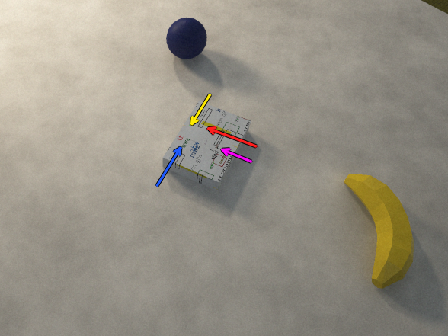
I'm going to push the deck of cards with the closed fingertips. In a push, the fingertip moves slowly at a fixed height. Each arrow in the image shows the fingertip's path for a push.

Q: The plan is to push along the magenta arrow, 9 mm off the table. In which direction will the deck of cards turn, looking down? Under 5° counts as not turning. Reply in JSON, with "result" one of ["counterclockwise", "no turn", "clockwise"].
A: {"result": "no turn"}
